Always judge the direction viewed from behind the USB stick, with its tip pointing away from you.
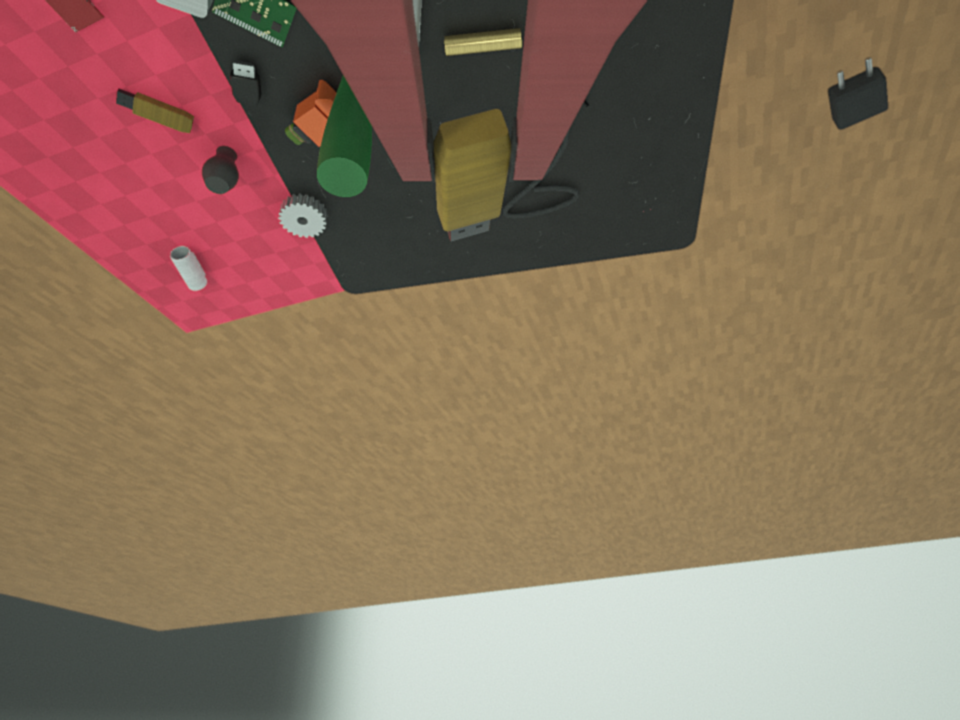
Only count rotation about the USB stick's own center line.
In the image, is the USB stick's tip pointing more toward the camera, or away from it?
away

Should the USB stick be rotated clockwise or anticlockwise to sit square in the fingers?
clockwise
